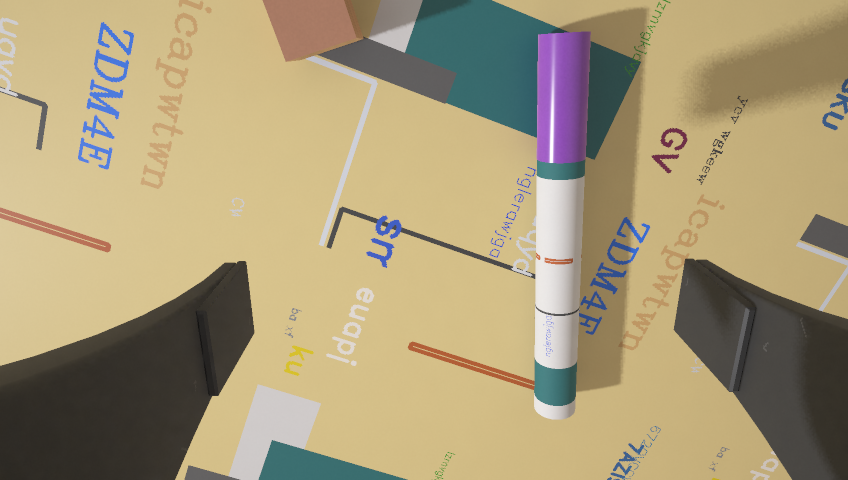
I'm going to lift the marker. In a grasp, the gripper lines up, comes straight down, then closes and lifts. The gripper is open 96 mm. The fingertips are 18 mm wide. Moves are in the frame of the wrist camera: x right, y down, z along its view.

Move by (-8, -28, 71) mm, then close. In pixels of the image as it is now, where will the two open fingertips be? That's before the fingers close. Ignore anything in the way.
(290, 196) and (563, 195)

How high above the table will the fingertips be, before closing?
5 mm

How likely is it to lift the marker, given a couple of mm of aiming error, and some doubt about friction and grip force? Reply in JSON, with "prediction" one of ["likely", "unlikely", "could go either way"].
{"prediction": "unlikely"}
